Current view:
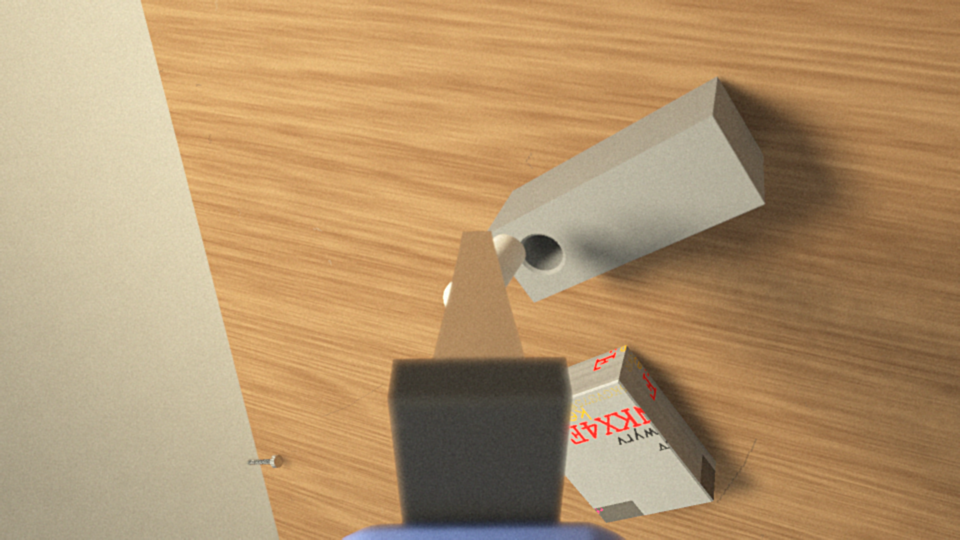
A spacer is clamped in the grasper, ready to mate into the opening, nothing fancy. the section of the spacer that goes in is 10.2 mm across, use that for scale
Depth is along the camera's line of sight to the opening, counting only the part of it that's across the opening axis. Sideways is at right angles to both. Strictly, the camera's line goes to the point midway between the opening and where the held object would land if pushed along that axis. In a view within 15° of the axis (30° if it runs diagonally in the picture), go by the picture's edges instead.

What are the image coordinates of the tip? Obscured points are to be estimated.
(507, 251)
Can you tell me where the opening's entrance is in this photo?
(541, 254)
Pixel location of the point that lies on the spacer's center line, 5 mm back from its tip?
(501, 260)
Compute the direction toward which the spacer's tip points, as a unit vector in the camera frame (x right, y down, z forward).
[0.39, -0.52, 0.76]
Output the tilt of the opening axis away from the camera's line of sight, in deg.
35.2
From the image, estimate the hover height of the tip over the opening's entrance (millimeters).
20.3
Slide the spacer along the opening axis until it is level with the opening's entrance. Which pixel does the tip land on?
(527, 215)
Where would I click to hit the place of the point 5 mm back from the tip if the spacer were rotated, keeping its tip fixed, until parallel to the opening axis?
(502, 260)
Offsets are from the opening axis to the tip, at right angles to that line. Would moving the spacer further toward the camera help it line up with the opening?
No
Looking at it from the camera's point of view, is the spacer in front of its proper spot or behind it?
front
